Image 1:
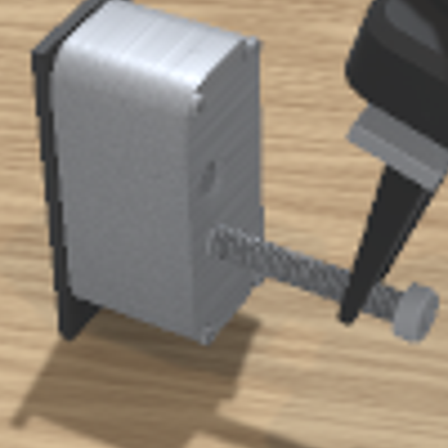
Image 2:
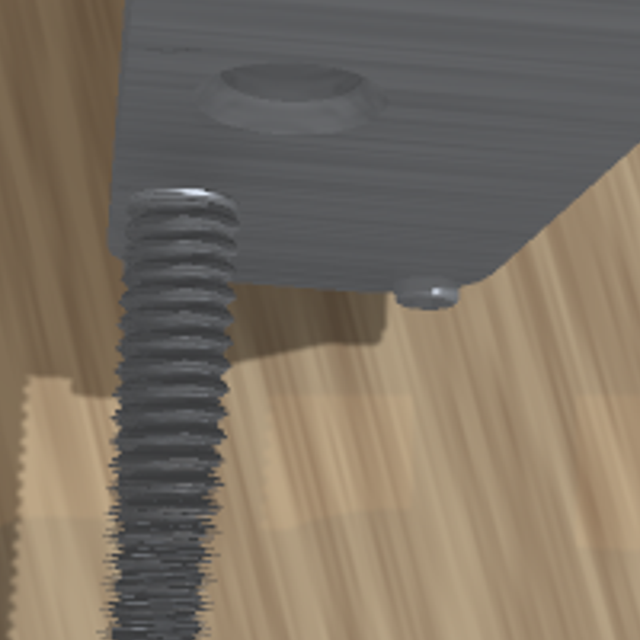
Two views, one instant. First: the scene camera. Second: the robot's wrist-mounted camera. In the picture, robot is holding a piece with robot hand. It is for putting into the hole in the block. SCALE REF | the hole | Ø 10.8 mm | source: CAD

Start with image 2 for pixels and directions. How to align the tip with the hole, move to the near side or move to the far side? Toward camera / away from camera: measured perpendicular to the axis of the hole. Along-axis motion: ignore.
near side
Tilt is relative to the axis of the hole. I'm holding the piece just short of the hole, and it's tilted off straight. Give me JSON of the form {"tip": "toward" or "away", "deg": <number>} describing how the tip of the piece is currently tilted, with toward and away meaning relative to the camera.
{"tip": "toward", "deg": 2}
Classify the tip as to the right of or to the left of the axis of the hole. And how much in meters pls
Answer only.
0.008 m left
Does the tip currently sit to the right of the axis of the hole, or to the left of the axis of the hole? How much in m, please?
0.008 m left
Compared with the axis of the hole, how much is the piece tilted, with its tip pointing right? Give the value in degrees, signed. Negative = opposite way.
0
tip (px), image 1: (214,239)
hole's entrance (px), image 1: (211,182)
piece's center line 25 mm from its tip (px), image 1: (292,268)
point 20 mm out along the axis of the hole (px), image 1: (274,203)
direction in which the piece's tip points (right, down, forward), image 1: [-0.84, -0.34, 0.42]
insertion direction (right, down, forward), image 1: [-0.84, -0.32, 0.44]
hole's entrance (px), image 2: (289,100)
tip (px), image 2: (183,201)
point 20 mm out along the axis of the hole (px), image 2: (275,358)
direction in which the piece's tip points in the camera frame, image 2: [0.07, -0.99, 0.12]
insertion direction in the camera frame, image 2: [0.07, -0.99, 0.15]
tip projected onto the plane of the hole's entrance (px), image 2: (187,153)
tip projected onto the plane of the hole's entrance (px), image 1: (201,234)
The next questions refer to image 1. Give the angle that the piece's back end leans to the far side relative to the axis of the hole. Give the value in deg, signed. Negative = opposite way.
1
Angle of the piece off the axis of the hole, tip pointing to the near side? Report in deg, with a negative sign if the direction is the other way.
1
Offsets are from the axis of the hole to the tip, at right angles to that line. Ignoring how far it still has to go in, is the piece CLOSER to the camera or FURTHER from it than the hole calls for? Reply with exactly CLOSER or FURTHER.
FURTHER
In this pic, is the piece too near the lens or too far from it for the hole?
Too far
